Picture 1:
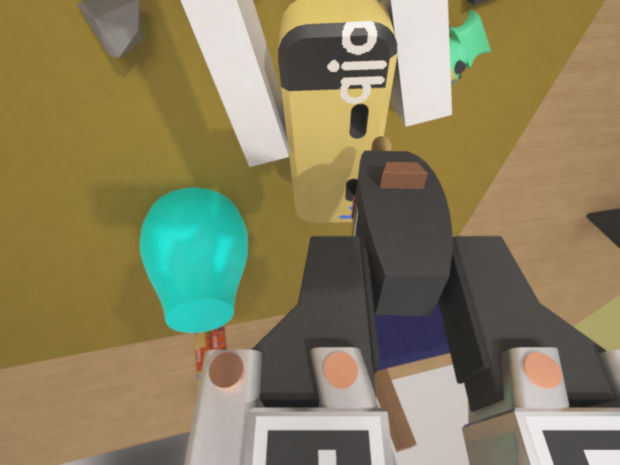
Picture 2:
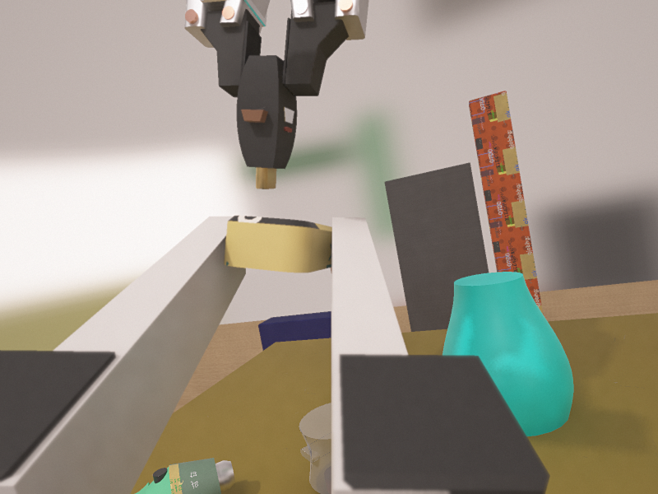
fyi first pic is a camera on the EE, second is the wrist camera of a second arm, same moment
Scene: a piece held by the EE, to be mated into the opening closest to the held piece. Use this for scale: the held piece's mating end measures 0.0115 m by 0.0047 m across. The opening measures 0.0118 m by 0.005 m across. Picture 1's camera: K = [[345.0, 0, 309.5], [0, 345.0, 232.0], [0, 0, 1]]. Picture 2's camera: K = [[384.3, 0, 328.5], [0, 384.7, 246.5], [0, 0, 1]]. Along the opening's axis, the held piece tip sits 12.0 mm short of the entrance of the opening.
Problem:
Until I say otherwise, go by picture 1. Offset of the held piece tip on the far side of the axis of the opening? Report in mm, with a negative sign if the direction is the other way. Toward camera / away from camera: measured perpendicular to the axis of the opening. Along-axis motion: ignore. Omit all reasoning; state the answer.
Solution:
2

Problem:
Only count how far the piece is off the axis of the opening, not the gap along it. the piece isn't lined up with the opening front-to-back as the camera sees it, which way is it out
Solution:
back, away from the camera
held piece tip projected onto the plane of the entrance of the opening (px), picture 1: [374, 125]

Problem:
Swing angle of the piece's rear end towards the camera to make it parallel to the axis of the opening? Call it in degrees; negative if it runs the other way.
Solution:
-10.4

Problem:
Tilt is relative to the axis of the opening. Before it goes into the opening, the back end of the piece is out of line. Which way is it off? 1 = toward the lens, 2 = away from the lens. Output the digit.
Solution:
1
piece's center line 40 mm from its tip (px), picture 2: [269, 75]
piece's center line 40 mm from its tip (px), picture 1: [404, 274]
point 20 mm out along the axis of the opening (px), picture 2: [277, 166]

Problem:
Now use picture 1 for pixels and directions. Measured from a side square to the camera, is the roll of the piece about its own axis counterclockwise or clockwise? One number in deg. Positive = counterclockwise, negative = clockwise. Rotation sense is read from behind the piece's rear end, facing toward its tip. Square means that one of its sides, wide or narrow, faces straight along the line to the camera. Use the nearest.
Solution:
-18.3
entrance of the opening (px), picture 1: [358, 122]
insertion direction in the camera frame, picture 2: [-0.09, 1.00, 0.02]
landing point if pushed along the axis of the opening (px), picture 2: [263, 220]
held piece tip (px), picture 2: [266, 188]
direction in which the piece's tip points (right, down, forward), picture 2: [-0.06, 0.98, 0.20]
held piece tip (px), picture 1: [378, 154]
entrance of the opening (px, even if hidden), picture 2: [273, 220]

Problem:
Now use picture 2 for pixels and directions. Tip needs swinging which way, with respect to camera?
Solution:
Toward the camera.

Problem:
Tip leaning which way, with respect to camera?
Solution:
Away from the camera.
